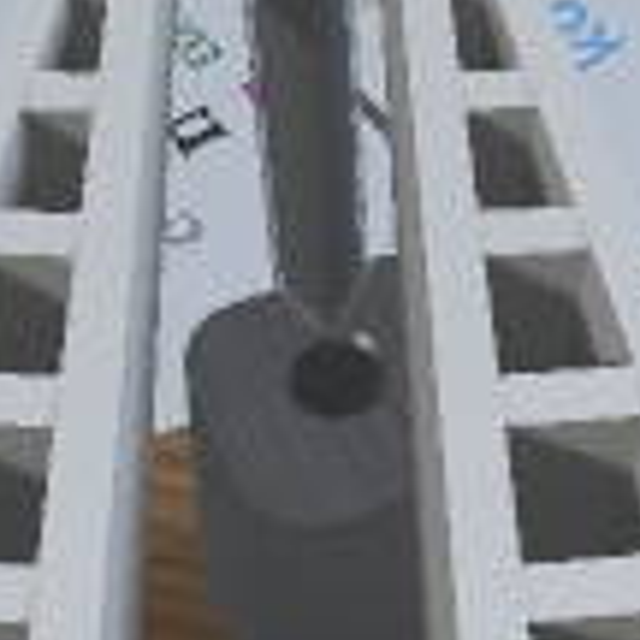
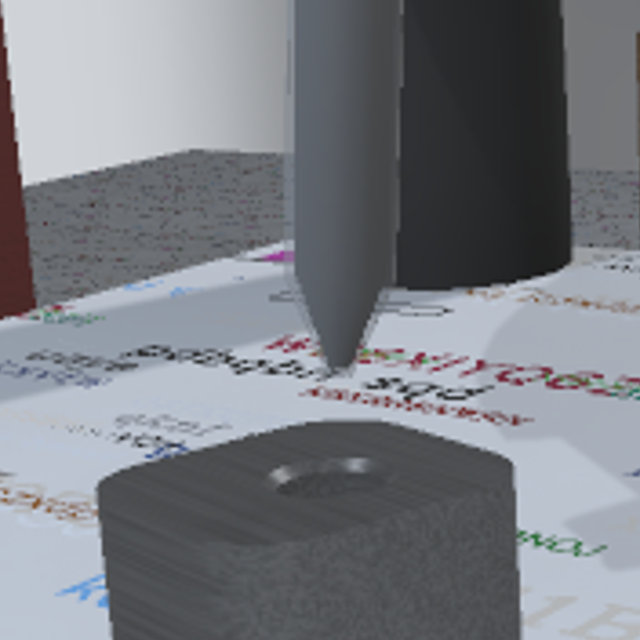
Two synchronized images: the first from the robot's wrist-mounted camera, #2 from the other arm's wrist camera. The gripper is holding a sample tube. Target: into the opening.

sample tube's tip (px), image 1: (325, 323)
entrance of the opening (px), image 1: (335, 373)
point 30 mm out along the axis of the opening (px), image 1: (342, 236)
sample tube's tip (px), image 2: (339, 373)
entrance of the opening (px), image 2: (330, 477)
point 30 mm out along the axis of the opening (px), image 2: (309, 180)
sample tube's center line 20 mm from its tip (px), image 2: (342, 174)
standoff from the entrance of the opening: 10.8 mm
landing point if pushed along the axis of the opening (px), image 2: (346, 477)
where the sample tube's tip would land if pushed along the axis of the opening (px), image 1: (323, 368)
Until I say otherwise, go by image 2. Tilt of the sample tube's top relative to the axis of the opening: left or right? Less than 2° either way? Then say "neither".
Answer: right
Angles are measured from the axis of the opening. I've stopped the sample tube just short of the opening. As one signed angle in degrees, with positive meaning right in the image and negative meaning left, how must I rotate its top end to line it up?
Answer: -5°
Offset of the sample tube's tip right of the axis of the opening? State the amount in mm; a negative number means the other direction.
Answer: 1.6
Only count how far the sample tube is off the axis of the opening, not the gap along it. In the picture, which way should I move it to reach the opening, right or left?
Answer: left
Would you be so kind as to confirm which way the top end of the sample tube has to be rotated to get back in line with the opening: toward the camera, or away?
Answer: Away
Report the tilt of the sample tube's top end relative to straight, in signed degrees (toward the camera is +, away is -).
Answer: +4°
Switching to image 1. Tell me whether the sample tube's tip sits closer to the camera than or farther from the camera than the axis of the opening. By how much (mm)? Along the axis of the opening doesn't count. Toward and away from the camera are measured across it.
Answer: 0.7 mm farther
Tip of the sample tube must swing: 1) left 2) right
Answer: 1
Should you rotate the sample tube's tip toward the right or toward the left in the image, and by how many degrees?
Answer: Toward the left, 4°
